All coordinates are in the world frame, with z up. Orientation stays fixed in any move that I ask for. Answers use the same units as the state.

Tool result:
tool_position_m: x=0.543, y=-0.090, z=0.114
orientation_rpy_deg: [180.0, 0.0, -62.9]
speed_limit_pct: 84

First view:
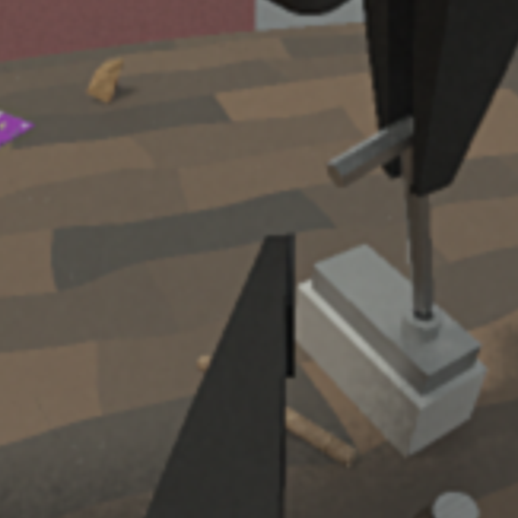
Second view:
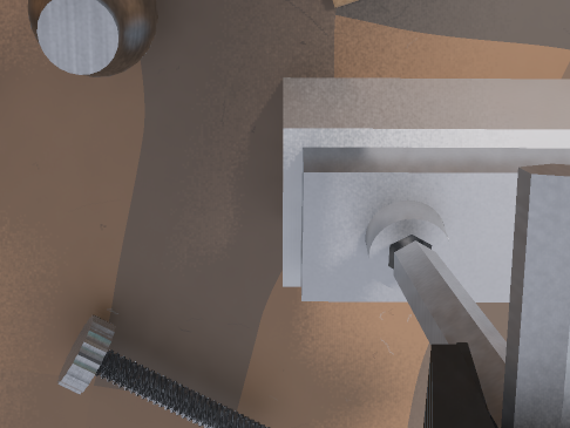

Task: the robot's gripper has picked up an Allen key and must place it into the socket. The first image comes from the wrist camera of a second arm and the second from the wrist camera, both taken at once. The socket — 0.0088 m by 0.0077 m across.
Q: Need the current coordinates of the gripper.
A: x=0.543, y=-0.090, z=0.114

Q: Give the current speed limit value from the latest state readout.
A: 84%
